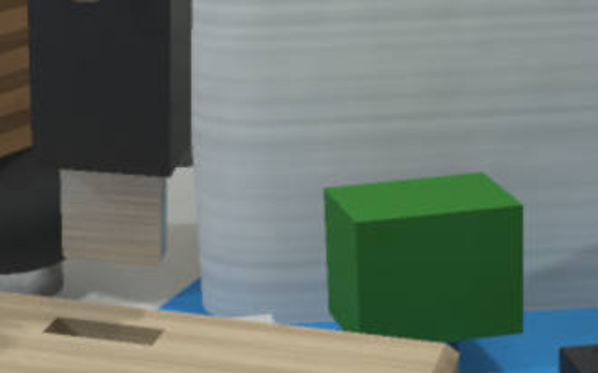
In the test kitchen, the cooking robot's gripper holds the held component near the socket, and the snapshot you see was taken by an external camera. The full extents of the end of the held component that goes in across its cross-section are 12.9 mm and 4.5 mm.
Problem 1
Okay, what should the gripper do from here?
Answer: Tilt the held component's tail end 2.5 degrees away from the camera, pivoting on its leading end. Turn it 4.7 degrees clockwise, as seen from its tail end. Shift the held component 1.4 mm left and 5.0 mm toward the camera. Then guide it straight in.
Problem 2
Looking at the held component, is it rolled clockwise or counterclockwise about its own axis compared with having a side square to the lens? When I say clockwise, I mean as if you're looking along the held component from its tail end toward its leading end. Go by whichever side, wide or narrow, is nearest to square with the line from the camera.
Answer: Clockwise
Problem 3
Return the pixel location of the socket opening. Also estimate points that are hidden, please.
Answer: [104, 331]
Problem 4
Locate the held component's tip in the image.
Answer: [115, 256]
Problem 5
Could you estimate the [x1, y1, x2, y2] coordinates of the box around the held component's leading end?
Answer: [65, 247, 164, 265]
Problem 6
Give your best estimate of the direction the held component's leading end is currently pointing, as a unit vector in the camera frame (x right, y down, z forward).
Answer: [-0.05, 0.88, 0.47]
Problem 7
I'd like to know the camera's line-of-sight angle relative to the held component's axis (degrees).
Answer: 69.1 degrees
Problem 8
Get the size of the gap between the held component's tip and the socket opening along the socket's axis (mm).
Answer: 8.6 mm
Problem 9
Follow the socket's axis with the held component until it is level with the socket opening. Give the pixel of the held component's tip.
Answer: [114, 318]
